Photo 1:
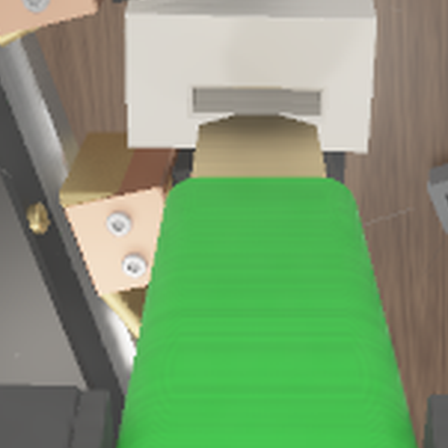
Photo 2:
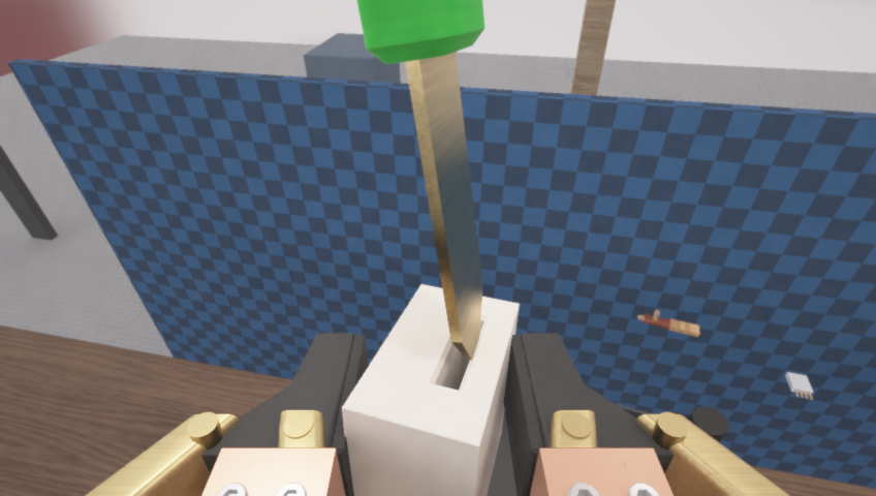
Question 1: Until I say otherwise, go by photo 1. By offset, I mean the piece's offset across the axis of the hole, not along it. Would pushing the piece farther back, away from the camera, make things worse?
Yes

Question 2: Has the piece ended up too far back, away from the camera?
Yes

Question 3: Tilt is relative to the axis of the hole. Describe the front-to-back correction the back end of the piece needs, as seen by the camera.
Leaning away from the camera
